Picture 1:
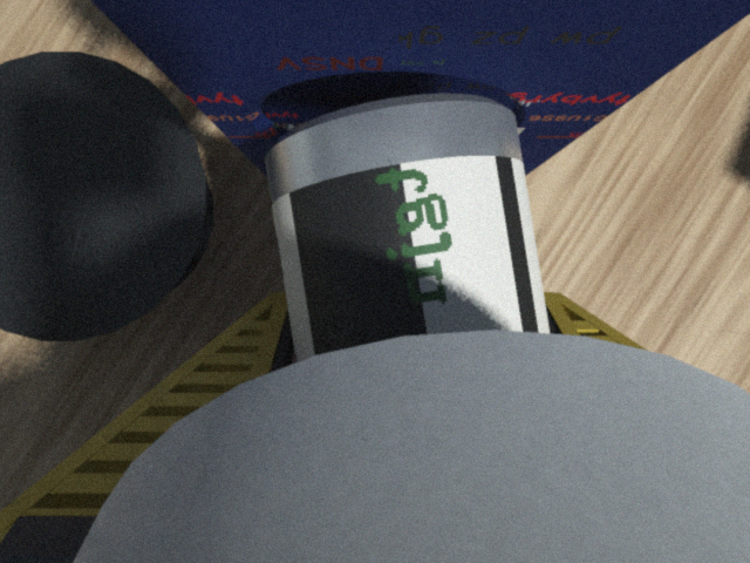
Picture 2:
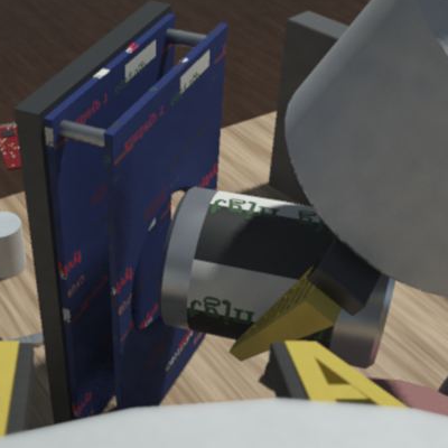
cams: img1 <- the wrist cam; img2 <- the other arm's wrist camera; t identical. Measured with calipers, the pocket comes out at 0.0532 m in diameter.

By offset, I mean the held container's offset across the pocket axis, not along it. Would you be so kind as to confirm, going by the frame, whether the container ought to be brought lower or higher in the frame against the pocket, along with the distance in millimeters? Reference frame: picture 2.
Lower, 3 mm
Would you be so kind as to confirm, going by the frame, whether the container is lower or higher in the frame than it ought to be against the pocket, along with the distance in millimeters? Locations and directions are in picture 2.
Higher, 3 mm
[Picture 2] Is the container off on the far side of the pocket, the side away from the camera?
No
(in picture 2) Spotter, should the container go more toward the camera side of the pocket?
No
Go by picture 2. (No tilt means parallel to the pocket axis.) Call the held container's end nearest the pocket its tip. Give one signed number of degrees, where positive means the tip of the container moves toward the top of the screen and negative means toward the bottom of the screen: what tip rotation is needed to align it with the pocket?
6
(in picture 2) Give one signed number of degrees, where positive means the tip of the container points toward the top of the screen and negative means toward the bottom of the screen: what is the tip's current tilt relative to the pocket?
-6
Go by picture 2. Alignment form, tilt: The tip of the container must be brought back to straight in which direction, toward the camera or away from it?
The tip must be brought back 7° away from the camera.
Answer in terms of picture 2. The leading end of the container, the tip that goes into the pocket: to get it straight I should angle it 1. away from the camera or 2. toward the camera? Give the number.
1
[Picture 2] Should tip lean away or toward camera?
away
